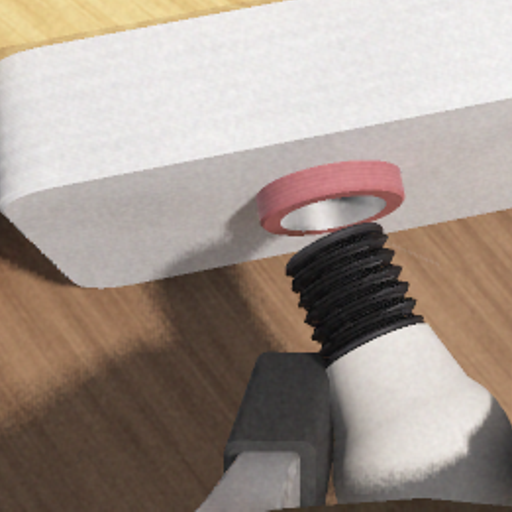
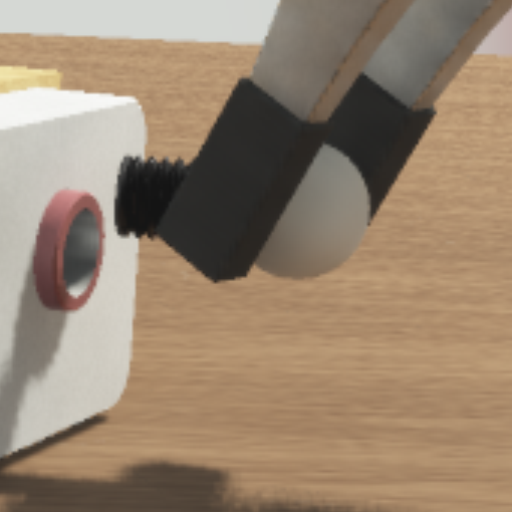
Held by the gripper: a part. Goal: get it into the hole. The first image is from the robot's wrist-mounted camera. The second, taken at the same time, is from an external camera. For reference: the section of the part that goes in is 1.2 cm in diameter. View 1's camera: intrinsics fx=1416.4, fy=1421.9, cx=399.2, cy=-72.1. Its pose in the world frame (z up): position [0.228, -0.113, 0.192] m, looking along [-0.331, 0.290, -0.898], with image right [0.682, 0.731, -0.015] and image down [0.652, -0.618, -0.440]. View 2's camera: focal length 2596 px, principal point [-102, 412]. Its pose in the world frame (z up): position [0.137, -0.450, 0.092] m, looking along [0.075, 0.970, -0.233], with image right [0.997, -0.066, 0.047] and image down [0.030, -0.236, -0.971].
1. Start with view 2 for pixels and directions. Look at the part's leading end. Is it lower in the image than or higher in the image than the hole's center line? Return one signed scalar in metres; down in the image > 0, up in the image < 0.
-0.0086

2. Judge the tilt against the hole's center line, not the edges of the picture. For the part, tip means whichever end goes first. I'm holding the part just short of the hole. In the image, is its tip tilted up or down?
Down

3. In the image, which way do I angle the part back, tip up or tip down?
Tip up

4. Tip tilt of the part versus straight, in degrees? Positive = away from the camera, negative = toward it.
-13°

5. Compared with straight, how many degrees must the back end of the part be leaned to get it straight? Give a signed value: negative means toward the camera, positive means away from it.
-13°

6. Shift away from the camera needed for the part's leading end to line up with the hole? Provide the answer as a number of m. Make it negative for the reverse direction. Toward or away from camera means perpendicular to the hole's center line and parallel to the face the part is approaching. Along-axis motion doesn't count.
+0.0021

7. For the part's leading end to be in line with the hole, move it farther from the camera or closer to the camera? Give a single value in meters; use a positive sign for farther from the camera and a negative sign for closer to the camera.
+0.0021
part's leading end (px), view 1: [332, 246]
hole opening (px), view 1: [333, 213]
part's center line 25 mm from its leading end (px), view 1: [428, 469]
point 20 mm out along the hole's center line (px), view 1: [365, 389]
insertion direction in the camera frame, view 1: [-0.19, -0.88, 0.43]
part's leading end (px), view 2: [122, 195]
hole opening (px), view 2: [81, 252]
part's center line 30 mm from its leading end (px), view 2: [338, 212]
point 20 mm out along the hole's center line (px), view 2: [213, 270]
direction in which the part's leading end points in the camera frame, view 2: [-0.96, -0.10, 0.25]
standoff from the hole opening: 0.0059 m
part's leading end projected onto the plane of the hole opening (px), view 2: [83, 190]
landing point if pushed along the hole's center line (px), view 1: [323, 194]
